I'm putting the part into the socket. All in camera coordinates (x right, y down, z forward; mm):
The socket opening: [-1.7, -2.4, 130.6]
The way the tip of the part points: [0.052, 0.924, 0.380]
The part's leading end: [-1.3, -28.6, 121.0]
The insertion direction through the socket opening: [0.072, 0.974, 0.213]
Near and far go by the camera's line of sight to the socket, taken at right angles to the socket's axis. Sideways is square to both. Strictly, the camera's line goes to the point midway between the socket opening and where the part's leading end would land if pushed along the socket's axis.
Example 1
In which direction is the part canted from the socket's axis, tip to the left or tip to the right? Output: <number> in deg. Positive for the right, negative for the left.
-0.9
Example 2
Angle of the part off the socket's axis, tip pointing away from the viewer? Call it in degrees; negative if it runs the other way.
10.1
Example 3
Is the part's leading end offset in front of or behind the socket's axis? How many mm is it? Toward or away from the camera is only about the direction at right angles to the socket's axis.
in front, 3.8 mm
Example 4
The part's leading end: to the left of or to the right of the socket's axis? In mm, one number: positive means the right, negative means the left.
2.2
